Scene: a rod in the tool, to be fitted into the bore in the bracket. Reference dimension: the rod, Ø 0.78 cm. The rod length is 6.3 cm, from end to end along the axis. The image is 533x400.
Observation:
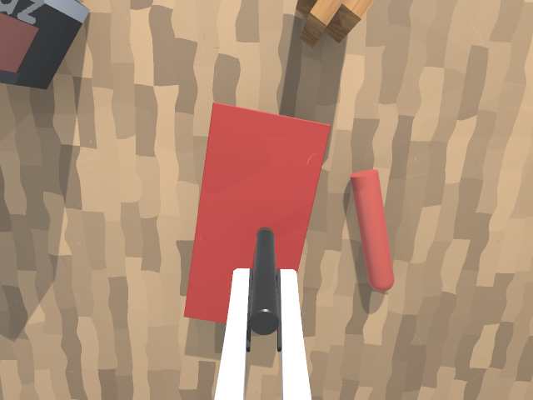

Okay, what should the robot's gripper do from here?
It's lined up and straight, so push it straight in.
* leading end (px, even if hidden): (265, 237)
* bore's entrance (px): (265, 235)
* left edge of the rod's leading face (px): (257, 237)
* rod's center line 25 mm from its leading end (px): (265, 261)
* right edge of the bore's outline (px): (274, 235)
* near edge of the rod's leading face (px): (265, 230)
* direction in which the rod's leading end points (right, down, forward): [-0.01, -0.26, 0.97]
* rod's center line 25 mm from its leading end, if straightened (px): (265, 261)
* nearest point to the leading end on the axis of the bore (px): (265, 237)
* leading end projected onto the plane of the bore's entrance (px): (265, 235)
